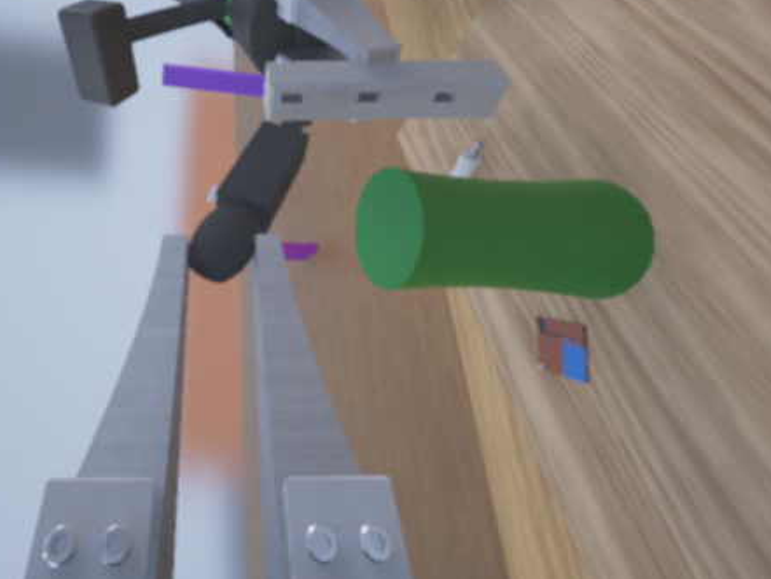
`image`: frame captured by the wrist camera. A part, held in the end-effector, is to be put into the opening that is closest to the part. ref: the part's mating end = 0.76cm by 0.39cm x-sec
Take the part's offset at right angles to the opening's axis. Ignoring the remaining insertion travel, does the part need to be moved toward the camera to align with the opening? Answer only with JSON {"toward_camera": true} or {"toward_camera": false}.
{"toward_camera": true}

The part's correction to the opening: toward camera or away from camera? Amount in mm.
Toward camera, 3.8 mm.

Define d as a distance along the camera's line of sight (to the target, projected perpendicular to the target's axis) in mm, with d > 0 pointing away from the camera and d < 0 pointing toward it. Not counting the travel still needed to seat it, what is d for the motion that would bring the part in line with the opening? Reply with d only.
-3.8

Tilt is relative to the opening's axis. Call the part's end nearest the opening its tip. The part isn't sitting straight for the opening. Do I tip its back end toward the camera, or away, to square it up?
Away

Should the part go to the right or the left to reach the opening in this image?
The right

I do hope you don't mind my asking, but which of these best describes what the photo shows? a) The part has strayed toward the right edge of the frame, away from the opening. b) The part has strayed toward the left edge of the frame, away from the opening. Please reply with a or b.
b

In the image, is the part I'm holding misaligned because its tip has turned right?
Yes

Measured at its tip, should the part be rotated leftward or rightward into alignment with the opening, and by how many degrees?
Leftward, 25°
